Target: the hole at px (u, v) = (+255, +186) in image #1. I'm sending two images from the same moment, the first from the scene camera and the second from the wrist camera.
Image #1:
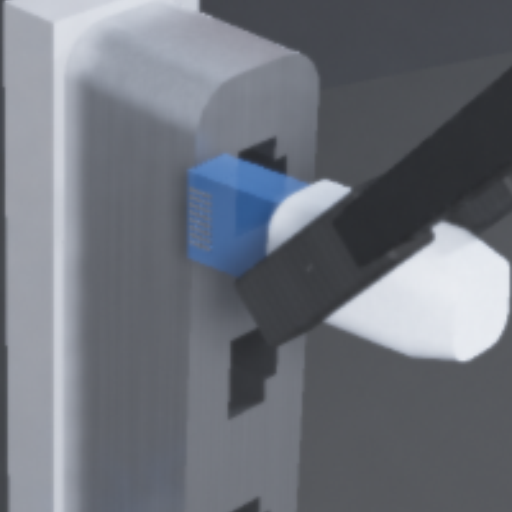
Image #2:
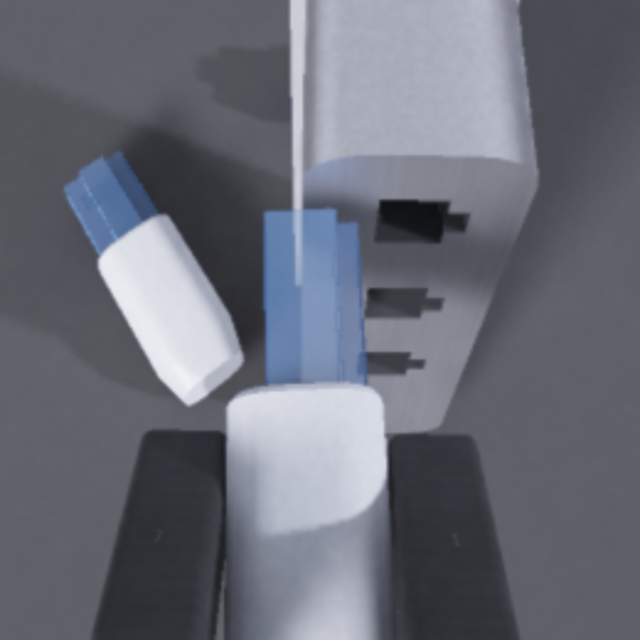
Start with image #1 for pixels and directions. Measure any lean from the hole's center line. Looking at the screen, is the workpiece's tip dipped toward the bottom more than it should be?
Yes

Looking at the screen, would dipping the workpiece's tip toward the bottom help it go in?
No

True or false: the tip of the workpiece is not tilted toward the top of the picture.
True

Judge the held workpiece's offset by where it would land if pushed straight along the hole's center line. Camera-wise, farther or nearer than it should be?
Nearer

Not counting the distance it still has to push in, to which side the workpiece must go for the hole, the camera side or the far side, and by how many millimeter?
To the far side, 10.2 mm.

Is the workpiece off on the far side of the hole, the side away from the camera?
No

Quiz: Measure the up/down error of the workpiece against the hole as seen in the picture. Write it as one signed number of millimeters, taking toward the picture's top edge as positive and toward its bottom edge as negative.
-4.6 mm
